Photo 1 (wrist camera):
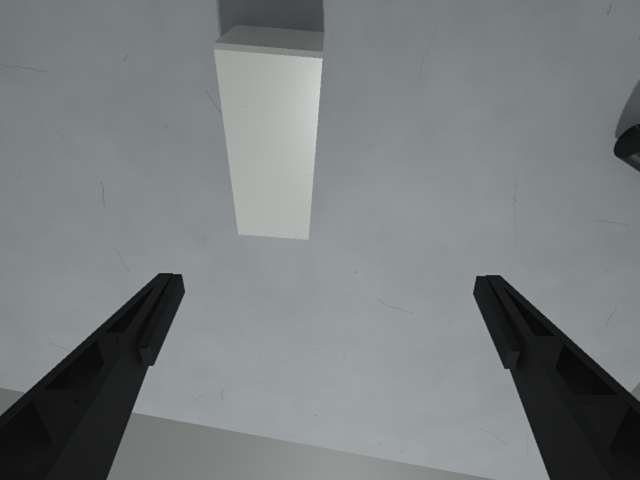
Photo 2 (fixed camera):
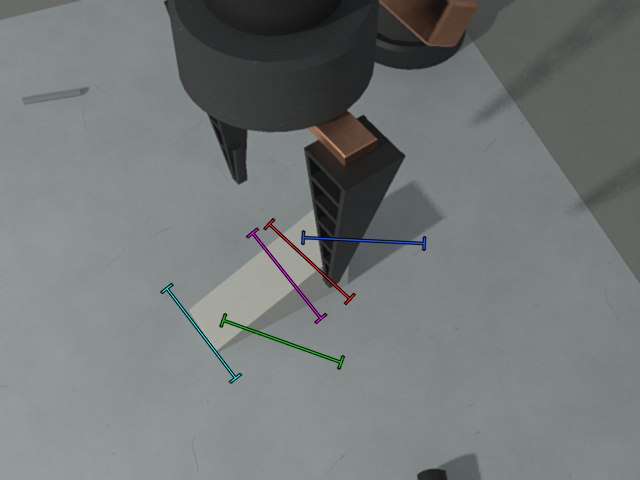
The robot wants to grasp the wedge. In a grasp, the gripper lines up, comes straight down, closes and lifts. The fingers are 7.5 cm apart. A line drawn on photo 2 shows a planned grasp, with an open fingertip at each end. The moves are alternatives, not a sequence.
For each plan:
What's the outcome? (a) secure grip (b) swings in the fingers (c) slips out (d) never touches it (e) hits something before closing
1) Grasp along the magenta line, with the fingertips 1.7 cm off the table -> a
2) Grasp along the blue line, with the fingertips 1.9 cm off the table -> e
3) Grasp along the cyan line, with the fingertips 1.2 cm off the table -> d
